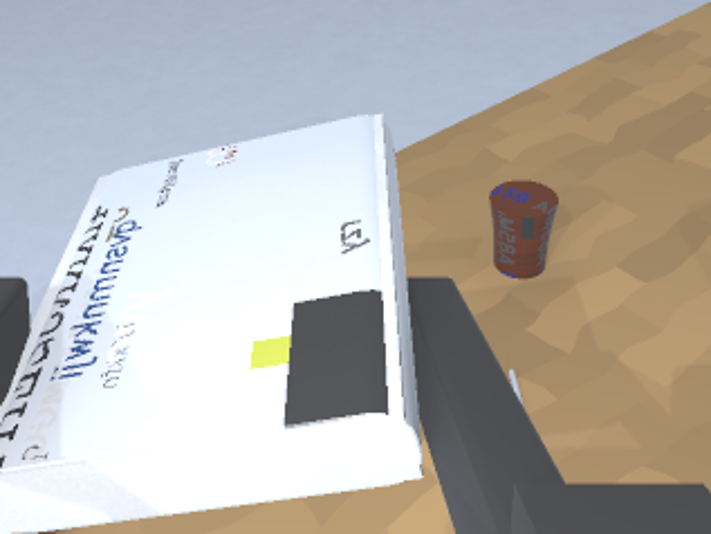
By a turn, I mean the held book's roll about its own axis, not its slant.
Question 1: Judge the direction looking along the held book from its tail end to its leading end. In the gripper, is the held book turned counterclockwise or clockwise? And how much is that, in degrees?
counterclockwise, 16.8°
